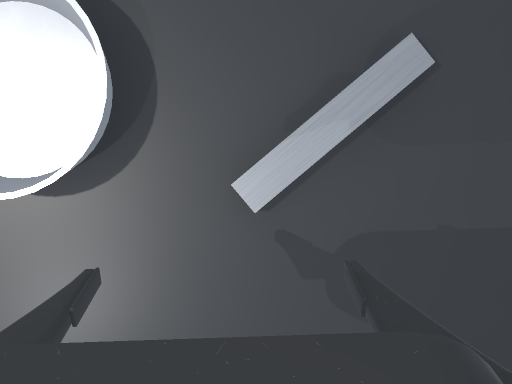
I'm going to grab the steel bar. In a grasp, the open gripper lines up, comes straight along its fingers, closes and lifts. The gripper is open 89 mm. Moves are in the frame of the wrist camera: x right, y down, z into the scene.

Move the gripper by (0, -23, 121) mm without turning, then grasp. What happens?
A finger catches its edge, and pushes it aside.

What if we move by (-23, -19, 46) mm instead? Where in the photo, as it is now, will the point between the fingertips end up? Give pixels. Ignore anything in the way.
(180, 214)

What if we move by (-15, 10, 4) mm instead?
(184, 295)

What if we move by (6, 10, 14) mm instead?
(239, 290)

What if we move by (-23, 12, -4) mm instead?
(156, 308)
